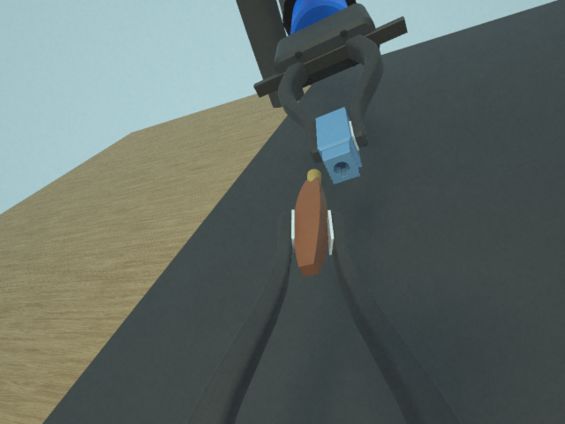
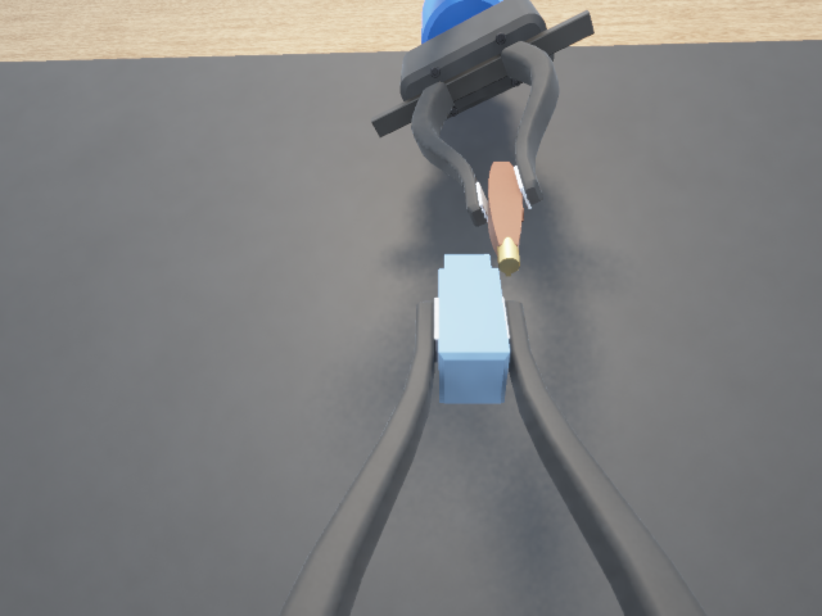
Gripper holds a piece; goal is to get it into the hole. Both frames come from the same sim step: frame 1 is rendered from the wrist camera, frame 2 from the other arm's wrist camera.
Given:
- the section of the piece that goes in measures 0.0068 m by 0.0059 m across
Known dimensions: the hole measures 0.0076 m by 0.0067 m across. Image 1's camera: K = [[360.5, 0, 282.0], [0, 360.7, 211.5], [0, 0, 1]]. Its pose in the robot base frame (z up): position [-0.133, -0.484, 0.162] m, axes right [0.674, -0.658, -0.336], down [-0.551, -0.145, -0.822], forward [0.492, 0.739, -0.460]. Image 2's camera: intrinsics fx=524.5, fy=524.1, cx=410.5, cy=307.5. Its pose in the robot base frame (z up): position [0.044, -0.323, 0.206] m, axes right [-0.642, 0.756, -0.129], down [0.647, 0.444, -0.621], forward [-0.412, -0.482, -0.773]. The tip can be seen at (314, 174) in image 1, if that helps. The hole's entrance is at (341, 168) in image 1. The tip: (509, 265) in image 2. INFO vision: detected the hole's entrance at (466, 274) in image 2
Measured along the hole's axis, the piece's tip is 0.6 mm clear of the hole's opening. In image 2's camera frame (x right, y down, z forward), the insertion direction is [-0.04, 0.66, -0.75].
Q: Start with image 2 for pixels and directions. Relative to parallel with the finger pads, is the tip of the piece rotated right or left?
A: left
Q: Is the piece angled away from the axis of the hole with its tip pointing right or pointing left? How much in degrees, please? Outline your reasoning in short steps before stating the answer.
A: Tip at (509, 265)
50 mm back along its center line: (501, 173)
If it were straight, that would be at (494, 177)
The difference has a component of 7.3 px right
At about 2.99 px/mm, that's 7.3 / 2.99 = 2.4 mm
Its rear end leans asin(2.4 / 50) = 3° that way, so its tip points left
=> left, 3°
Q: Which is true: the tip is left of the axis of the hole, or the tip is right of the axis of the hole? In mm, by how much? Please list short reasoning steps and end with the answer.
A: Tip at (509, 265), hole at (466, 274)
Gap along the axis ≈ 0.6 mm
Pushed straight in, it lands at (509, 267)
Its miss has a component of 43.8 px right
Scale that way ≈ 3.72 px/mm
Offset = 43.8 / 3.72 = 11.8 mm
=> right, 11.8 mm
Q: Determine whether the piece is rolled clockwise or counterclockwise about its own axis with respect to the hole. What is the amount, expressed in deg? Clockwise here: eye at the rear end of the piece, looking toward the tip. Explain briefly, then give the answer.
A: Across its tip, its midline runs from (498, 265) to (520, 265)
Matched to the hole, that would run from (498, 265) to (520, 266)
So it's rolled about 1° clockwise
=> clockwise, 1°
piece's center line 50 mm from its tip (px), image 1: (309, 261)
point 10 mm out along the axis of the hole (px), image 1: (343, 182)
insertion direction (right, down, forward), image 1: [0.04, -0.65, 0.76]
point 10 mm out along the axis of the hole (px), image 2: (464, 253)
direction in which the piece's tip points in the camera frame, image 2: [-0.08, 0.69, -0.72]
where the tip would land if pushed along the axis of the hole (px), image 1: (314, 173)
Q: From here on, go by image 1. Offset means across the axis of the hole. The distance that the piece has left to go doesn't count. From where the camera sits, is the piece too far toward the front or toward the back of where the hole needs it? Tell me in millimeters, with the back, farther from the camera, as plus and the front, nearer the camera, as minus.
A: +1.1 mm
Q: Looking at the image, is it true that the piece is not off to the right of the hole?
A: Yes
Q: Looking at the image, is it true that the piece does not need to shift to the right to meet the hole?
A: No
